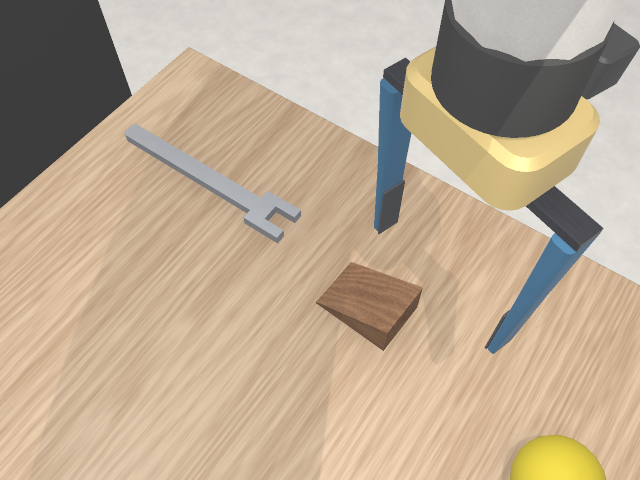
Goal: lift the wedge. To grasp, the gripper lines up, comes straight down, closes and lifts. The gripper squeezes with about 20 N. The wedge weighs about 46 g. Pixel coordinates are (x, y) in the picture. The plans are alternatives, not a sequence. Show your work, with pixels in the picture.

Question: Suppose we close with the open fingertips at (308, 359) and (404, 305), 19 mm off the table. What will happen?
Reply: Way in: a finger hits the wedge at (412, 300).
Answer: A finger hits the wedge on the way in.

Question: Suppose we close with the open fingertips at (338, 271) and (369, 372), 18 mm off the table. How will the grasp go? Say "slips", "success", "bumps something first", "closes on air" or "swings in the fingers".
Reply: Way in: clear.
The fingers overlap it by 10 mm from their tips.
They meet a corner or a slope.
That's too steep for friction to hold.
Answer: slips
